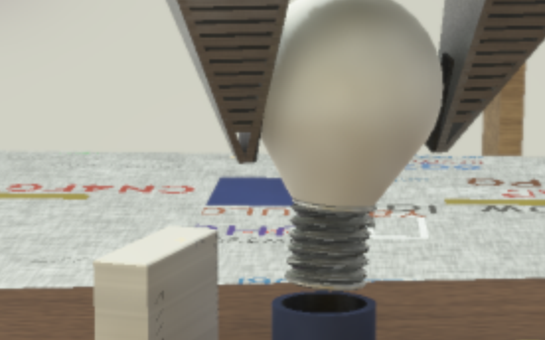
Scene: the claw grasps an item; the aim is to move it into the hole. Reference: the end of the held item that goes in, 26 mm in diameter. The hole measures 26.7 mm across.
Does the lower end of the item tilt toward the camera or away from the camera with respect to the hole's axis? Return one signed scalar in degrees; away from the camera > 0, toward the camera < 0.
-2
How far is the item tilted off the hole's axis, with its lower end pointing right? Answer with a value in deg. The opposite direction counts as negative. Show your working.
Lower end at [325, 282]
50 mm back along its center line: [341, 120]
If it were straight, that would be at [327, 120]
The difference has a component of 13.8 px right
At about 3.33 px/mm, that's 13.8 / 3.33 = 4.1 mm
Its tail end leans asin(4.1 / 50) = 5° that way, so its lower end points left
Answer: -5
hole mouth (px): [323, 303]
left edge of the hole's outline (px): [280, 302]
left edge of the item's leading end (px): [287, 279]
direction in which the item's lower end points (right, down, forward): [-0.09, 0.97, 0.23]
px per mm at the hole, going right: 3.2
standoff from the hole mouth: 6.4 mm
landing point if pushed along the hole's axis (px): [324, 303]
